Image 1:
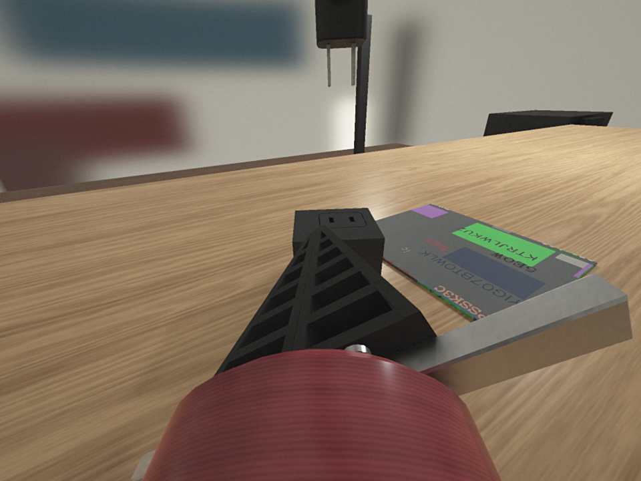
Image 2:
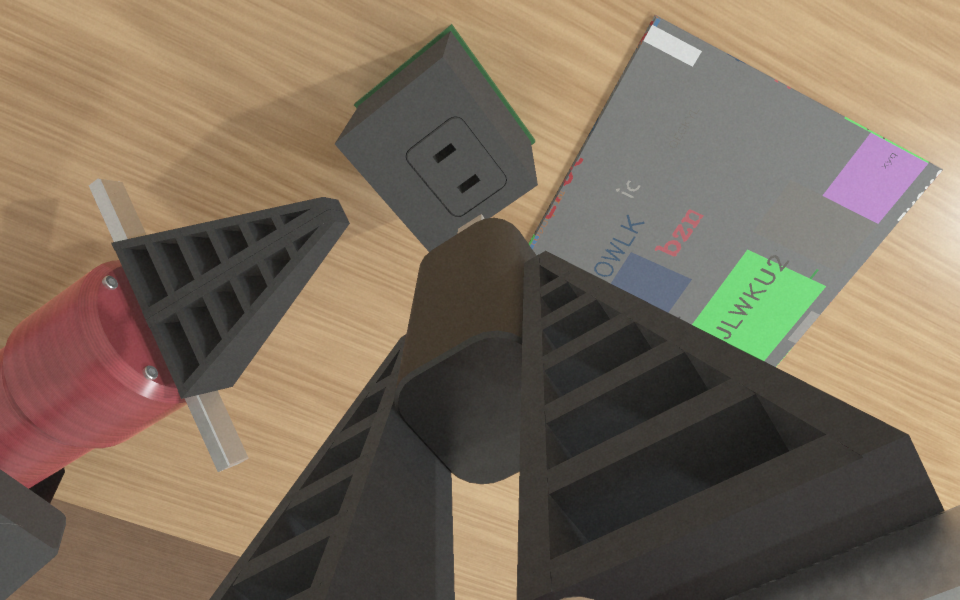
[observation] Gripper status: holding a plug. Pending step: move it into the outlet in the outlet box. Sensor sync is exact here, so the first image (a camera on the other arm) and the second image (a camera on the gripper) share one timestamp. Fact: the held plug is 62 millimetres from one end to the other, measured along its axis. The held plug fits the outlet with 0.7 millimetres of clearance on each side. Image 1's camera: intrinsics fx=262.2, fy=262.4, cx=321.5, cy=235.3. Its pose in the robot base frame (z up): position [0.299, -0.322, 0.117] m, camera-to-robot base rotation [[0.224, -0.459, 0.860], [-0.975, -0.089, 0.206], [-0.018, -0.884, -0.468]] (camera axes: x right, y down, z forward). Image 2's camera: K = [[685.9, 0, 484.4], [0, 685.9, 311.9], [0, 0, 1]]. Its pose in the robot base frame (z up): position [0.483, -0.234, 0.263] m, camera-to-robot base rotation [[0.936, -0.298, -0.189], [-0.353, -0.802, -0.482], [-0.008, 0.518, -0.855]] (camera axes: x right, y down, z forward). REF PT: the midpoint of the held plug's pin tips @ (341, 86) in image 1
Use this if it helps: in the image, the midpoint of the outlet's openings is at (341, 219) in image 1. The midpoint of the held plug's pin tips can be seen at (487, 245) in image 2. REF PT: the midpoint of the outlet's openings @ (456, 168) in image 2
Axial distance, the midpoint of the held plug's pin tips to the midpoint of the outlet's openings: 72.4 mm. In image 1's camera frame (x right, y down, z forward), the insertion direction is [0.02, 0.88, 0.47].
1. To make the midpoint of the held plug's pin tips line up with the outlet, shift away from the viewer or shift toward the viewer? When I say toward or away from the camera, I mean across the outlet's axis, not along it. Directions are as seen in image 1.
toward

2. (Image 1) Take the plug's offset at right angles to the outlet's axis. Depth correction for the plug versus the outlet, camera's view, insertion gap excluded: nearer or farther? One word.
nearer
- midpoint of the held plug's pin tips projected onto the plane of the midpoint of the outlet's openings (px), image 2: (488, 145)
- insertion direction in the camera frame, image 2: [0.01, -0.52, 0.86]
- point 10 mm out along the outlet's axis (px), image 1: (342, 204)

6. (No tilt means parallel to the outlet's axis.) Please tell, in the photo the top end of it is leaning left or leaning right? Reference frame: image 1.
left

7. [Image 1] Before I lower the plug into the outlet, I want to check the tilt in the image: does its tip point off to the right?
Yes

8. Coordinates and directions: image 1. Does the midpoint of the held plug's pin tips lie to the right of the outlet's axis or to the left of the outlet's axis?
left

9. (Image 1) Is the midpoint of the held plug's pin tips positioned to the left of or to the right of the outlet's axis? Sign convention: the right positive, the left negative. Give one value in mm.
-1.5
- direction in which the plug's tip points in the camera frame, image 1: [0.04, 0.89, 0.44]
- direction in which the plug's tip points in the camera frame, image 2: [0.00, -0.49, 0.87]

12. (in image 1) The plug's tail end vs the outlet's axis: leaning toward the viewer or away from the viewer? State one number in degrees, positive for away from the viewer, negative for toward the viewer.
1

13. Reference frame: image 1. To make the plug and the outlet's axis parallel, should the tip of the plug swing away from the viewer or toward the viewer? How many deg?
away, 1°
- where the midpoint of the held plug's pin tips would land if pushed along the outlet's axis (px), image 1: (339, 211)

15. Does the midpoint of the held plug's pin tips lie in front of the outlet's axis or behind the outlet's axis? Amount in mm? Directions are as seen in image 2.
in front, 8.4 mm

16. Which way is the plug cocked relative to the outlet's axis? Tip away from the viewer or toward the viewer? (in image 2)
away

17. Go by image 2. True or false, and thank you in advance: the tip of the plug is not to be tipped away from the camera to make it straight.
True
